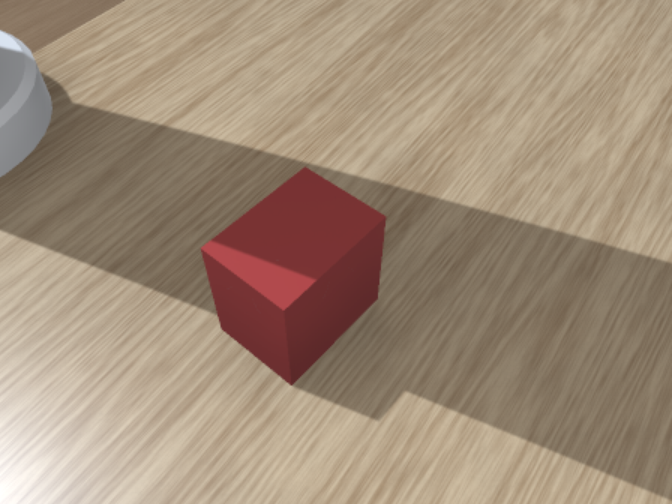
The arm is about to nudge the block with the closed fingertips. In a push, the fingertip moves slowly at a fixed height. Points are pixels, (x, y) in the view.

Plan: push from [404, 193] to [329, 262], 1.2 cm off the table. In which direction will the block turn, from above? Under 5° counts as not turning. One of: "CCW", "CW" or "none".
none
